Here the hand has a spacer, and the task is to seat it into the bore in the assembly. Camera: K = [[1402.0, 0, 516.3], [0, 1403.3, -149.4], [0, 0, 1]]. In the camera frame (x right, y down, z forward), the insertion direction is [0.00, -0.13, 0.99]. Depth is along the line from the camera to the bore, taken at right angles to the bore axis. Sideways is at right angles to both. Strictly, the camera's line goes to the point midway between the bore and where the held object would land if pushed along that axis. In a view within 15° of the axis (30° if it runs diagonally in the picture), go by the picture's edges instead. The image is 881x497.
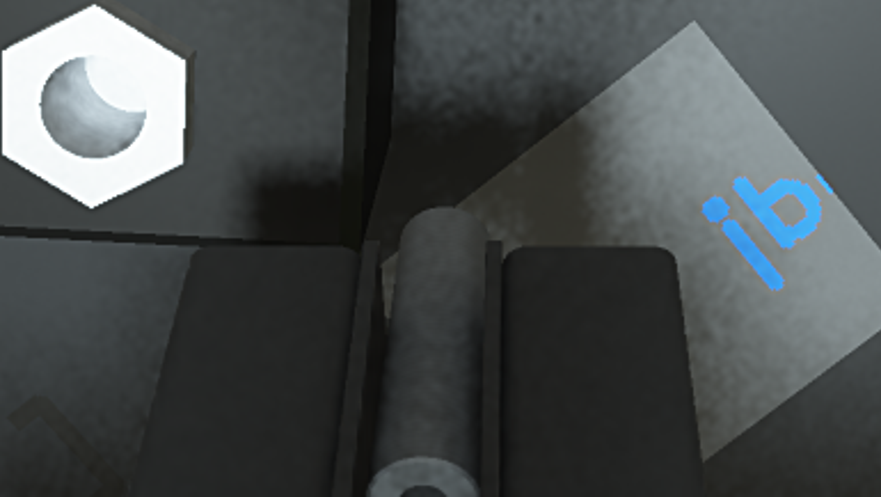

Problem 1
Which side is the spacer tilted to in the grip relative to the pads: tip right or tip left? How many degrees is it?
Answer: right, 0.3 deg
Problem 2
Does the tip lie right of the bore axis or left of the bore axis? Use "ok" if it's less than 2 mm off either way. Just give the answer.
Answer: right
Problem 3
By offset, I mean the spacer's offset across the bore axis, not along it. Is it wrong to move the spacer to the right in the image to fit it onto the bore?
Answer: Yes
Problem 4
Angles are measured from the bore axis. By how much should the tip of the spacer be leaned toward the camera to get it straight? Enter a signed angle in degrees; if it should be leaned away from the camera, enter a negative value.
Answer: -12.7°
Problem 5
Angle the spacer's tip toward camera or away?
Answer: away
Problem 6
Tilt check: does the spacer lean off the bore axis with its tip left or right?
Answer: left
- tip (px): x=445, y=245
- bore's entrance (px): x=93, y=107
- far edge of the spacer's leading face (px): x=426, y=279
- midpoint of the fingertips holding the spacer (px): x=436, y=327
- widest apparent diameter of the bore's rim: 108 px
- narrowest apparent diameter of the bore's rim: 102 px
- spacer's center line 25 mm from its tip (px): x=425, y=486
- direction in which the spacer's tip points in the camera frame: [0.01, -0.37, 0.93]
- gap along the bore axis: 2.1 mm
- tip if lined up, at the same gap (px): x=85, y=115
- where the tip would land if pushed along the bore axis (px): x=446, y=235
